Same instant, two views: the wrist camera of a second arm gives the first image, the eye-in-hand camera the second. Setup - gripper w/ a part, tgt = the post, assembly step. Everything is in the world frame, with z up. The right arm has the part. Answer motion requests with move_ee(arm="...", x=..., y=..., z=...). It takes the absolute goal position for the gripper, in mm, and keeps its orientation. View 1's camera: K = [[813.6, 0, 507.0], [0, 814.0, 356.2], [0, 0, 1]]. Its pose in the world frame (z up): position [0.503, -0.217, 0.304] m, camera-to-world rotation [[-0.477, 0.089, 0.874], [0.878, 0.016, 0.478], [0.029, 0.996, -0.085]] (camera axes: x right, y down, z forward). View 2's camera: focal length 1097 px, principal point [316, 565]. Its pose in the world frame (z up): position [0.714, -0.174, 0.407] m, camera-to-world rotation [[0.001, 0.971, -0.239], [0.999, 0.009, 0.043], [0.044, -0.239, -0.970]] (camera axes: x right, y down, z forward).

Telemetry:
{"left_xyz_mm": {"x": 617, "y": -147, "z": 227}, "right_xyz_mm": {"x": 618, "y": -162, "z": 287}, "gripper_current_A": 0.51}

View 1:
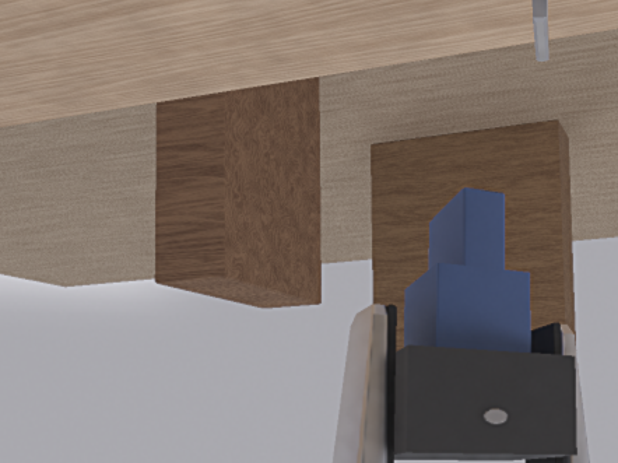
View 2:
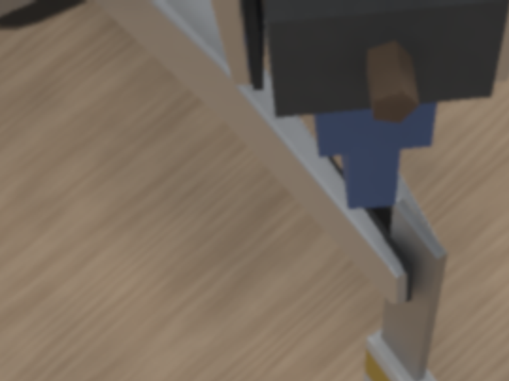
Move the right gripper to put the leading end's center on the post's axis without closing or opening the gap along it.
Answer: move_ee(arm="right", x=611, y=-151, z=287)
